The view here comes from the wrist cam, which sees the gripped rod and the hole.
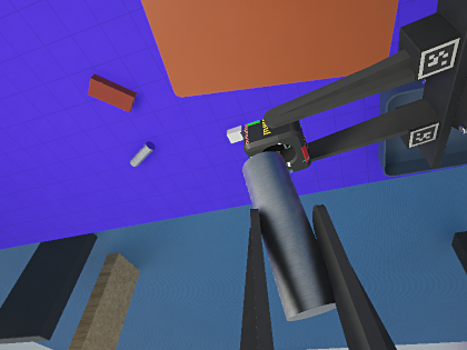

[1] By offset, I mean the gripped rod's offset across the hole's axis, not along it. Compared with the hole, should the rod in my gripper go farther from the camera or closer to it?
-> It should go farther from the camera.
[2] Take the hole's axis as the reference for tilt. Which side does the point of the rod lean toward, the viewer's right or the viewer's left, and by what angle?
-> The viewer's left, 11°
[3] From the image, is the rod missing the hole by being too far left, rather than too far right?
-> Yes
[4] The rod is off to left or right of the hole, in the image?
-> Left
